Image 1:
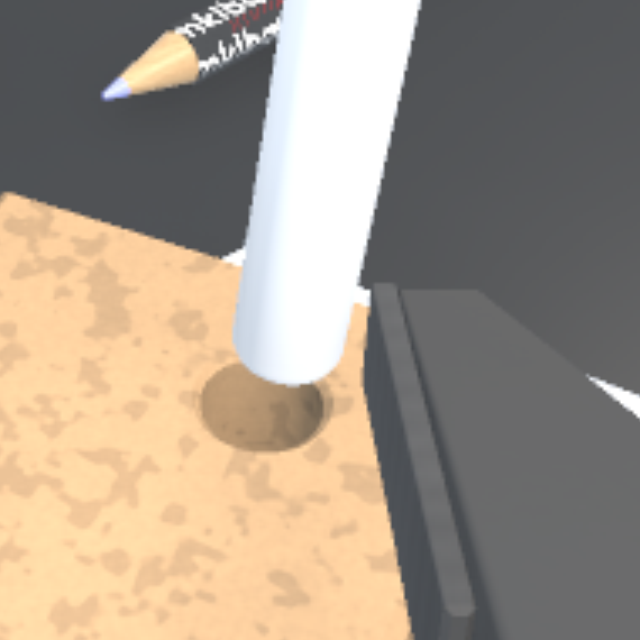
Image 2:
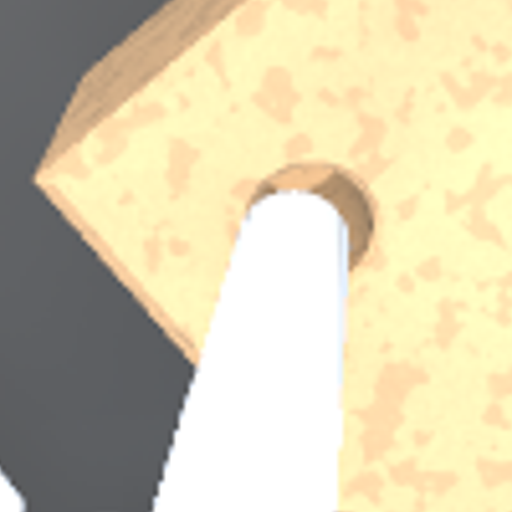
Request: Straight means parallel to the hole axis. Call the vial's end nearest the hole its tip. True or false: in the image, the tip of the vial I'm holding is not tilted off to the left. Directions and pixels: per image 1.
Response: False

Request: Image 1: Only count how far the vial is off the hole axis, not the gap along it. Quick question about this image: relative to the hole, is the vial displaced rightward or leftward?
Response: It's displaced rightward.

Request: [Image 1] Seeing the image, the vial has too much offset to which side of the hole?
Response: The right

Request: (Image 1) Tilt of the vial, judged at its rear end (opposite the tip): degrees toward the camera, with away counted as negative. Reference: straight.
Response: -2°

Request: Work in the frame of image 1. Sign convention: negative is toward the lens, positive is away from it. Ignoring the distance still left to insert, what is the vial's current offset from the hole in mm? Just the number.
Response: 0.8

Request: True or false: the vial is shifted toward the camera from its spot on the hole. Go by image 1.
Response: False
